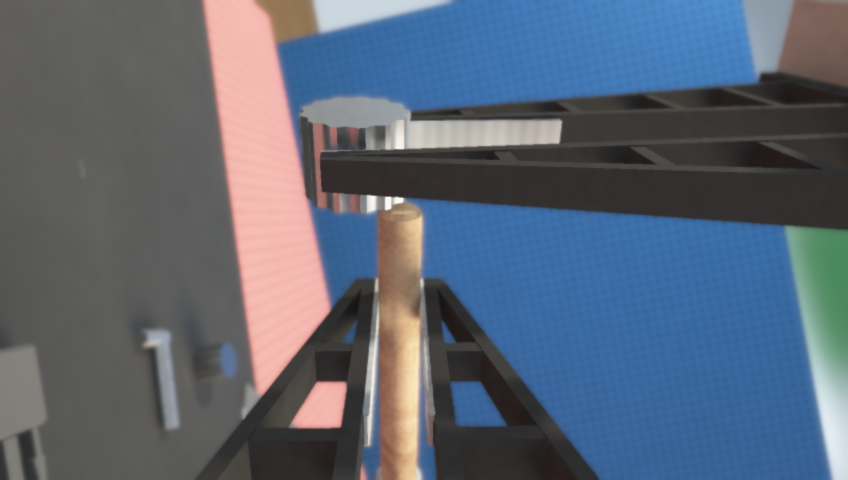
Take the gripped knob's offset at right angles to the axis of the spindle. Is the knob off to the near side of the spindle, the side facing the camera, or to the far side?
far
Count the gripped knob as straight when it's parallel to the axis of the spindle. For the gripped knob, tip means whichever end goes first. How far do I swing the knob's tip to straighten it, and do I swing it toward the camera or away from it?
3°, toward the camera
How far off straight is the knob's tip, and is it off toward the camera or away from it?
3°, away from the camera
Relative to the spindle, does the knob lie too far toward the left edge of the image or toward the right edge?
It lies too far toward the left edge.
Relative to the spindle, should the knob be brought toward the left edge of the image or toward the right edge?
It should be brought toward the right edge.
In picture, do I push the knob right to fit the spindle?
Yes
